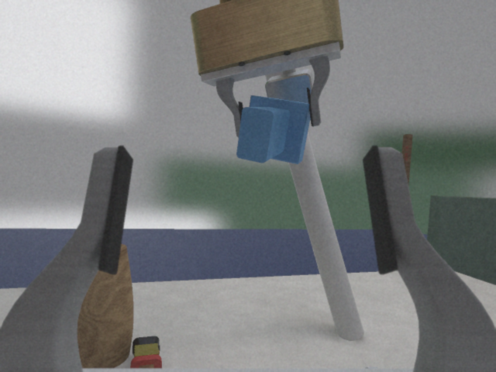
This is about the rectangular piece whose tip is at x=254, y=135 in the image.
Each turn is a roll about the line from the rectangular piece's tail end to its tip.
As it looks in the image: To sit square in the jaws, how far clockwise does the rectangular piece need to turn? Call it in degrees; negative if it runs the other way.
-19
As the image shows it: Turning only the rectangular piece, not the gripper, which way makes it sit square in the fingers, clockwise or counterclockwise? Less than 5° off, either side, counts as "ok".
counterclockwise
